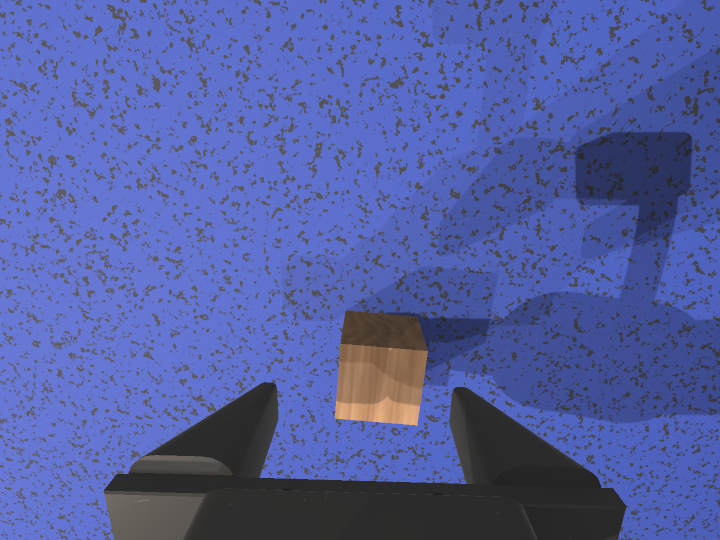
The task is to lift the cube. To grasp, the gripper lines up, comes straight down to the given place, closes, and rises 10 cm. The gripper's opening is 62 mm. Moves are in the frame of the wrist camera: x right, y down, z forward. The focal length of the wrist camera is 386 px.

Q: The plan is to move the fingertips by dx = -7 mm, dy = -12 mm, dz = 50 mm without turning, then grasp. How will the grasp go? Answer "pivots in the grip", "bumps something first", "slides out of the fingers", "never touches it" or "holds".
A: bumps something first

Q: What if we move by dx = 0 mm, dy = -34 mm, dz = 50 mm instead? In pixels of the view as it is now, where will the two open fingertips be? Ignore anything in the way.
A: (299, 297) and (426, 300)

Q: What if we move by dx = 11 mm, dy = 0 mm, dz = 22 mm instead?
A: (316, 384) and (465, 387)

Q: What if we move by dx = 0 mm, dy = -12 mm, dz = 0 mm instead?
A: (277, 369) and (450, 373)
